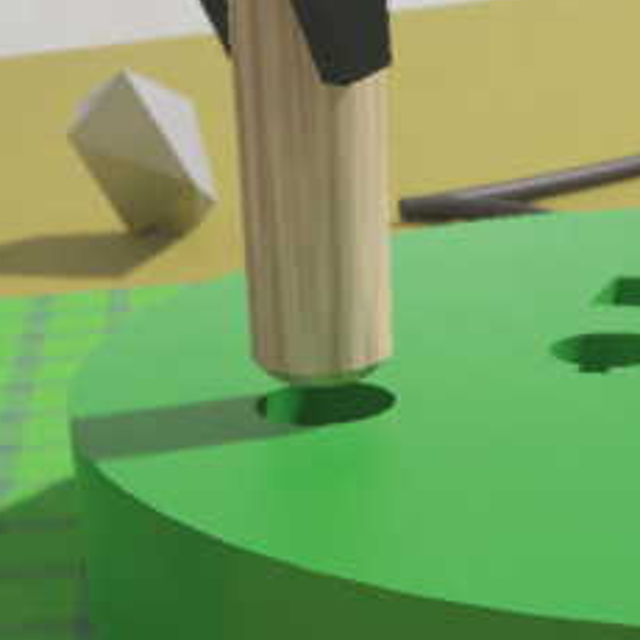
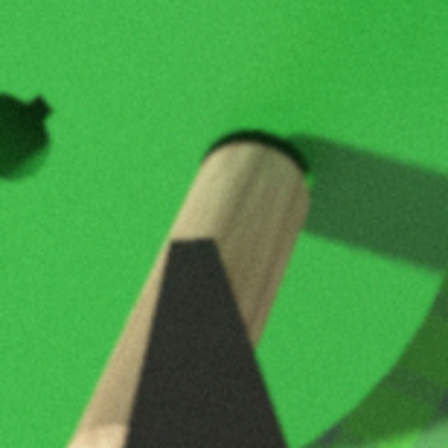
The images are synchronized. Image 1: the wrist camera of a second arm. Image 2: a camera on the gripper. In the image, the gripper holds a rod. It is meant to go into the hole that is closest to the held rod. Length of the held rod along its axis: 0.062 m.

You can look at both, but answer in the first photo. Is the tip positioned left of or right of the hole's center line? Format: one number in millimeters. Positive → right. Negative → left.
-0.1
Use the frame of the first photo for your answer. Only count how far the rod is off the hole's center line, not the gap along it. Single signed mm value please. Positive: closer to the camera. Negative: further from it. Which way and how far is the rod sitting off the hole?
1.6
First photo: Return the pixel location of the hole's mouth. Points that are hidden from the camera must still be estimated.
[324, 402]
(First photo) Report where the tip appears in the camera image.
[322, 370]
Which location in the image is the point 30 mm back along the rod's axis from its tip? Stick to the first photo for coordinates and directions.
[308, 83]
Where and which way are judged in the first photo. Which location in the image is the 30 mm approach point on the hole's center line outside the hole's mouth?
[311, 122]
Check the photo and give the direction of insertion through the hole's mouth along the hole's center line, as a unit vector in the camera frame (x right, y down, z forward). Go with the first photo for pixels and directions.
[0.07, 0.91, 0.40]
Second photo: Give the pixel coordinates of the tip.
[255, 186]
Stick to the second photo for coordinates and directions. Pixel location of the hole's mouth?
[256, 179]
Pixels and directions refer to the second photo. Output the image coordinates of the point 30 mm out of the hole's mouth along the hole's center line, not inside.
[203, 306]
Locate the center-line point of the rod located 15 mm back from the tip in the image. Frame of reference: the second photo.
[229, 248]
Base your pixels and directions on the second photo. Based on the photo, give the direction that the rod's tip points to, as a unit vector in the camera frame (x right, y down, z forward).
[0.29, -0.58, 0.76]
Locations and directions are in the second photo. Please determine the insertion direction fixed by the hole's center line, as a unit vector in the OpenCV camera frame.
[0.29, -0.58, 0.76]
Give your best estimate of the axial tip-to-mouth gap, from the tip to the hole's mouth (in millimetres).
4.1 mm
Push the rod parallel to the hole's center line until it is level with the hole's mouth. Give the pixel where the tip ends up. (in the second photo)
[262, 171]
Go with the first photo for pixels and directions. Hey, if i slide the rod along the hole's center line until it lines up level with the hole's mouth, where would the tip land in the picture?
[323, 406]
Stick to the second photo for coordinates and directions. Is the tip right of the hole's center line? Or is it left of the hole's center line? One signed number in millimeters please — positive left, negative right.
-0.3
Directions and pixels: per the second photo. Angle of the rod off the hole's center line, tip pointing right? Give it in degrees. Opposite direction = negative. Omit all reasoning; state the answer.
0.1
